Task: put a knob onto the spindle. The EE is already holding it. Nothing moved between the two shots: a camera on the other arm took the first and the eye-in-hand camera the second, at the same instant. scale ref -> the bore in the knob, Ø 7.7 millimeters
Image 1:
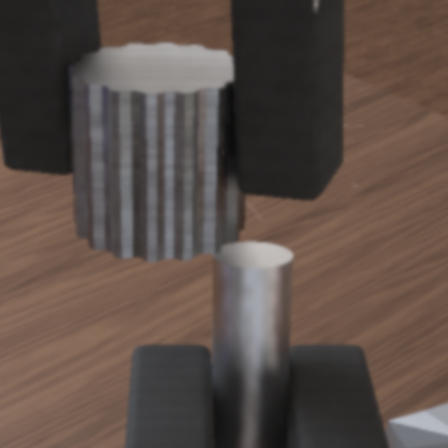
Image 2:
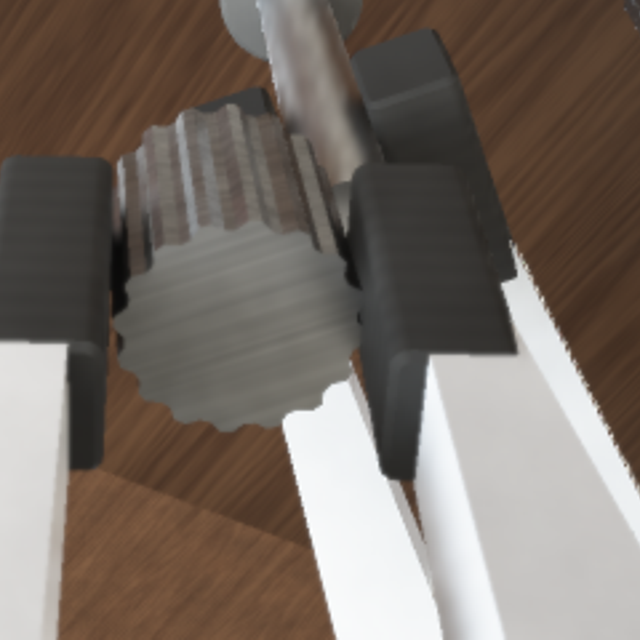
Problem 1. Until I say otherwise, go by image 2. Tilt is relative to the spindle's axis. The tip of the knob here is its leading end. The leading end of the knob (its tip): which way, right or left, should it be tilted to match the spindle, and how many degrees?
Right, 2°
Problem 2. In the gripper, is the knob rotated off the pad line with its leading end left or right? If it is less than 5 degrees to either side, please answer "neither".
neither
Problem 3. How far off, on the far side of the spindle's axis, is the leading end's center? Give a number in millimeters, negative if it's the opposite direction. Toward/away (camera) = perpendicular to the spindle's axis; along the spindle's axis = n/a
-4.2
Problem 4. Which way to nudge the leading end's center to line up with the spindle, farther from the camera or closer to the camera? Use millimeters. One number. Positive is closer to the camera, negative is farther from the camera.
-4.2
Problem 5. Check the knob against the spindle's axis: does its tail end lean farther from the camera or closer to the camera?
farther
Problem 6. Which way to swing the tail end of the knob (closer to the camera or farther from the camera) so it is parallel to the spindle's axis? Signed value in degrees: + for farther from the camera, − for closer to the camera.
-7
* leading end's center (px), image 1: [159, 224]
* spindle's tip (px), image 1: [252, 254]
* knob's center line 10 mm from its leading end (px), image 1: [159, 126]
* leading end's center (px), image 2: [218, 203]
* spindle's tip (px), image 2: [354, 225]
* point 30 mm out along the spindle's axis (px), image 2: [419, 458]
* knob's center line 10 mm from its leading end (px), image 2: [231, 280]
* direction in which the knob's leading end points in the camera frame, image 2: [-0.01, -0.40, 0.91]
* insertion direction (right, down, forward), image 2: [0.04, -0.30, 0.95]
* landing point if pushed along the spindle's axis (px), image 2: [218, 197]
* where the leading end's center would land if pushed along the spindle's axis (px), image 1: [159, 235]
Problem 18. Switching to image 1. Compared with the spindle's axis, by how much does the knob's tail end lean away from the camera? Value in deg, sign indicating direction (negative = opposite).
-7
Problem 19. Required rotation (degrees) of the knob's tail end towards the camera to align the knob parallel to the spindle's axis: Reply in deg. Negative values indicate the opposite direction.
-7
